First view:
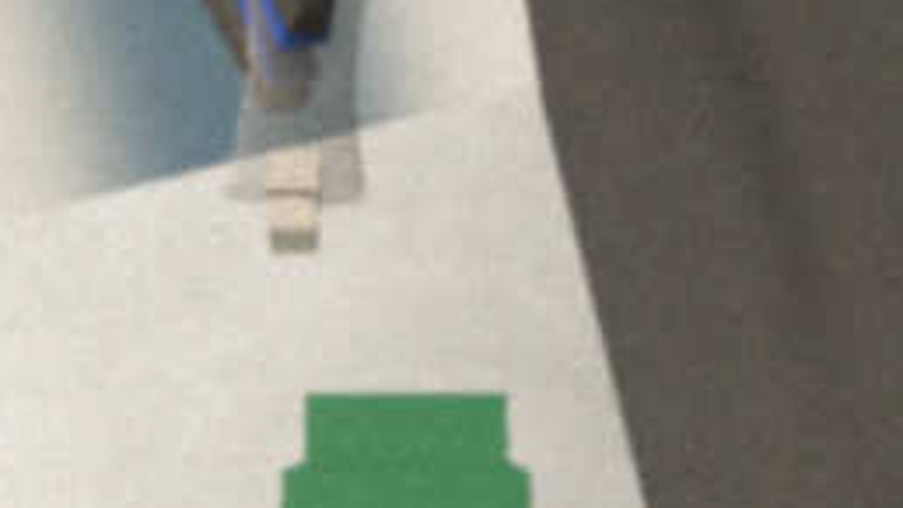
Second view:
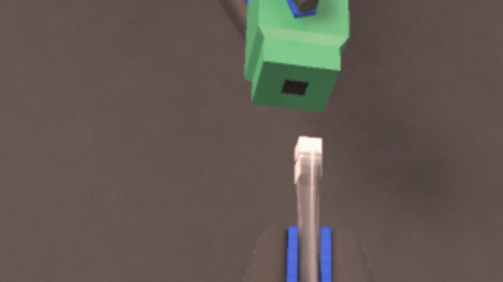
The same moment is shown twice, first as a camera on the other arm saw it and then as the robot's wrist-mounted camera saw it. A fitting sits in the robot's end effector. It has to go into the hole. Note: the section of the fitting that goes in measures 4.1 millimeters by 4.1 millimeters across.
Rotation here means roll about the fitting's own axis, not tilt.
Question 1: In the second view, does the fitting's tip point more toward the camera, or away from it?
away

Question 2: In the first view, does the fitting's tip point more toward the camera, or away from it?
toward

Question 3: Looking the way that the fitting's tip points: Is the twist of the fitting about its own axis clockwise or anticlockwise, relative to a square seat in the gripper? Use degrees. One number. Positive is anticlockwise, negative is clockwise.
-11.0
